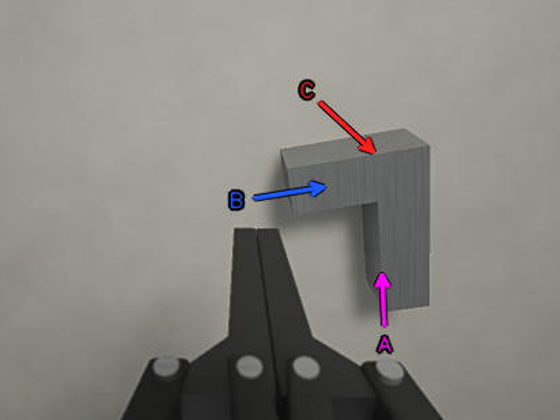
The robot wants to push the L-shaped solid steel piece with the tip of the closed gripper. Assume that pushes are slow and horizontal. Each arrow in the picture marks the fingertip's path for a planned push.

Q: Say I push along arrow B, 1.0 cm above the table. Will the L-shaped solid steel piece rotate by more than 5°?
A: Yes
